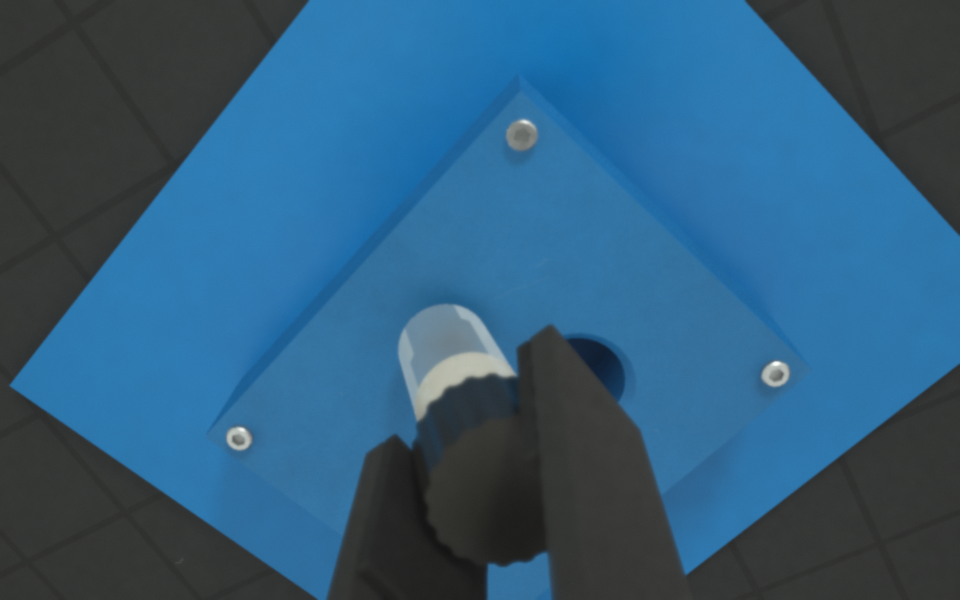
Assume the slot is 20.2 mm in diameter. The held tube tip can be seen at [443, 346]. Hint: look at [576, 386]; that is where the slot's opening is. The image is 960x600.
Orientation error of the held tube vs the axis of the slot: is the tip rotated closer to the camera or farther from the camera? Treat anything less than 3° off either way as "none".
farther

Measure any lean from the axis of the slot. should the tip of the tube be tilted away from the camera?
no

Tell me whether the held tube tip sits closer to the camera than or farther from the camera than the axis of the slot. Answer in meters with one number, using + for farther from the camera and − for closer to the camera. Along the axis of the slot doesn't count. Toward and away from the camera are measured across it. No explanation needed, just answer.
-0.0119

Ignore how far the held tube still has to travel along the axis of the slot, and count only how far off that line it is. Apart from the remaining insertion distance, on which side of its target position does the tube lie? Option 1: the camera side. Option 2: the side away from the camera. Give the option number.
1

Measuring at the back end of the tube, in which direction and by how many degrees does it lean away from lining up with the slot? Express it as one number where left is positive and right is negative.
-13°

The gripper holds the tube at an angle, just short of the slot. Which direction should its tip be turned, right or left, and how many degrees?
Right, 13 degrees
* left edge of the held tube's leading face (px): [402, 350]
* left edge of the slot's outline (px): [527, 387]
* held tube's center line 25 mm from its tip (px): [466, 397]
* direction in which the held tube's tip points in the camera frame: [-0.20, -0.30, 0.93]
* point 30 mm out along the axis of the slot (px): [591, 469]
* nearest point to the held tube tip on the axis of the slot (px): [578, 397]
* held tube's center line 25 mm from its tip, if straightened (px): [433, 410]
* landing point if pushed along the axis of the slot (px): [445, 336]
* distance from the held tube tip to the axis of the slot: 0.0289 m
